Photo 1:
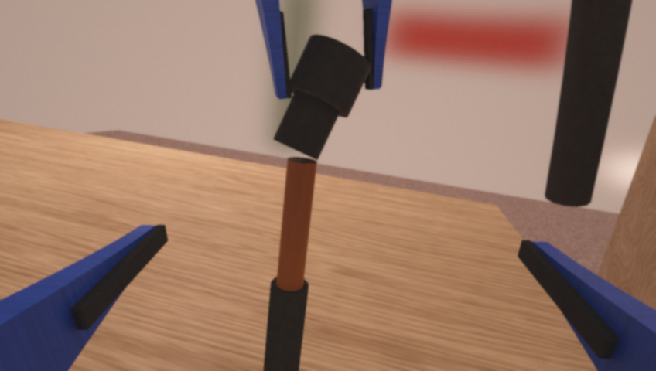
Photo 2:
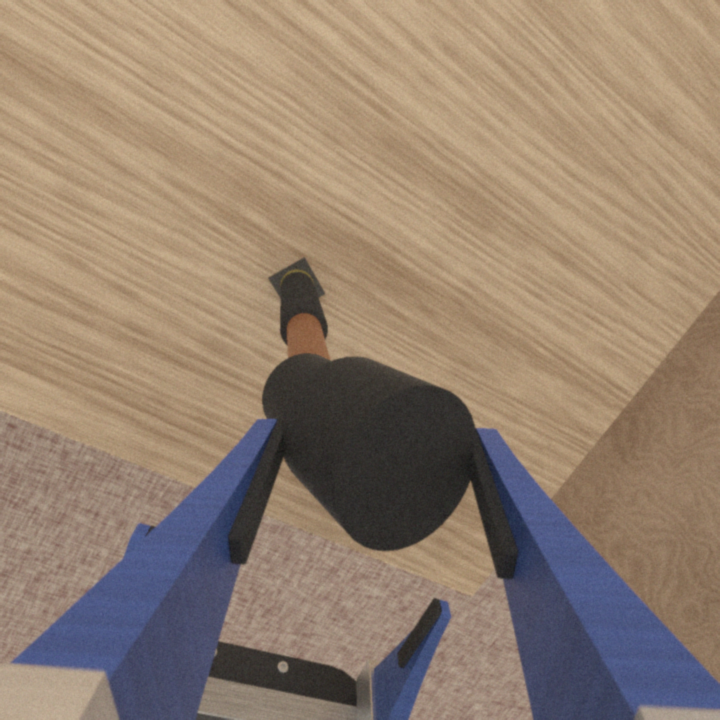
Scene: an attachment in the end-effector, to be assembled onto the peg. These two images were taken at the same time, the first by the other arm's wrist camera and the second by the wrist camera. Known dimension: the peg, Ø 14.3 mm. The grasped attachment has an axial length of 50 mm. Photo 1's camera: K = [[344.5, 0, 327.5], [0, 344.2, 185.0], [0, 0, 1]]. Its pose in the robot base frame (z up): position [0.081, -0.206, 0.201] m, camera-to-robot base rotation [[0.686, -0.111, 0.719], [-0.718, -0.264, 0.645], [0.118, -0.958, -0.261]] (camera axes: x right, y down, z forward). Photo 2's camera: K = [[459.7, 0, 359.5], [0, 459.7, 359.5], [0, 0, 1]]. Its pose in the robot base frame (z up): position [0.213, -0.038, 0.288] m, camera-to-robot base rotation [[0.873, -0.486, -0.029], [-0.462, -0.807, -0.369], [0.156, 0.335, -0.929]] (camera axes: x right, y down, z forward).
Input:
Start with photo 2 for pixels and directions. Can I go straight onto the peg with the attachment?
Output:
Not yet. Tilt the attachment's rear end 22° left and 3° away from the camera, pivoting on its leading end. Move the attachment 0.0031 m right and 0.0023 m away from the camera. Then guide it straight on.
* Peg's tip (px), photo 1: (302,160)
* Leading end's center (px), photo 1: (295,149)
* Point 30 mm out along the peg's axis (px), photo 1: (308,95)
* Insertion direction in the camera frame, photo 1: [-0.12, 0.96, 0.26]
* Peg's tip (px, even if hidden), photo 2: (314,394)
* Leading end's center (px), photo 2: (303,394)
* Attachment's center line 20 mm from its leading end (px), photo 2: (337,418)
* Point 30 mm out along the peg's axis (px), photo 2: (323,449)
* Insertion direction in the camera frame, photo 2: [-0.16, -0.34, 0.93]
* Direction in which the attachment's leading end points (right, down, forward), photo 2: [-0.50, -0.21, 0.84]
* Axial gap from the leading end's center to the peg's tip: 0.0044 m
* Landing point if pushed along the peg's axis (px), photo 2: (302,388)
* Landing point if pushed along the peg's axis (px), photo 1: (294,158)

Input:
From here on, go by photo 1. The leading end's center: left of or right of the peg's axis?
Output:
Left

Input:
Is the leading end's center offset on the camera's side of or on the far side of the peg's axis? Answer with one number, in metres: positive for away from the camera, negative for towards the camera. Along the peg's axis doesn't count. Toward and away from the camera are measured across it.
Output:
0.0012

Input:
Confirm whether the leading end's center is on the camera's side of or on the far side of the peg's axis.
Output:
Far side
